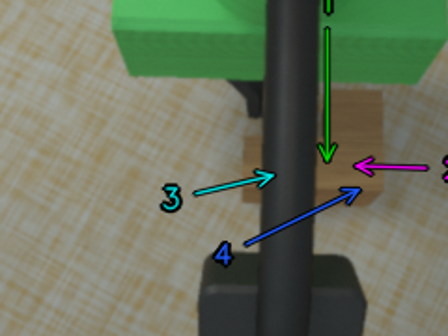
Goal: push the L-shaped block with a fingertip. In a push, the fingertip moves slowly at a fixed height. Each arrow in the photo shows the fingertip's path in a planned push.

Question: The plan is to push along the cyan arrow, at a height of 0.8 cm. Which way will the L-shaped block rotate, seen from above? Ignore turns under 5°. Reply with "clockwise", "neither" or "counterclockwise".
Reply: neither
